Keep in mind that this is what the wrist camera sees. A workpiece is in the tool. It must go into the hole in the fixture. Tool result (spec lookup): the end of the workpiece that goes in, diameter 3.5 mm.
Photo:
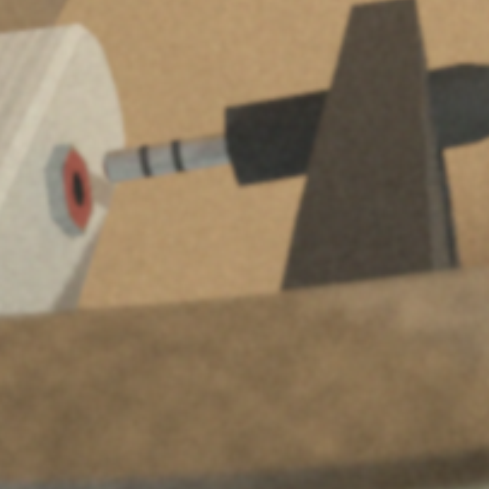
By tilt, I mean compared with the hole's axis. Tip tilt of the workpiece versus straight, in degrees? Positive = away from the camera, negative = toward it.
-4°

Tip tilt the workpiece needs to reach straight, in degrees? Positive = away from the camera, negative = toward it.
+4°

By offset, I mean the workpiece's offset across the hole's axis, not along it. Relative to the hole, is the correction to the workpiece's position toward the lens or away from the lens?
Toward the lens

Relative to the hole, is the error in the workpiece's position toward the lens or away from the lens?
Away from the lens

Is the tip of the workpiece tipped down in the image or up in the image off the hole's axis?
Down

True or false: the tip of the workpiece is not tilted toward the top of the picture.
True
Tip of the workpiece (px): (105, 167)
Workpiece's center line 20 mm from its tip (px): (288, 137)
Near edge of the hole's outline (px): (71, 189)
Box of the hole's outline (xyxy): [71, 170, 84, 207]
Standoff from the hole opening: 2 mm
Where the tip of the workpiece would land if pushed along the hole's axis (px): (84, 169)
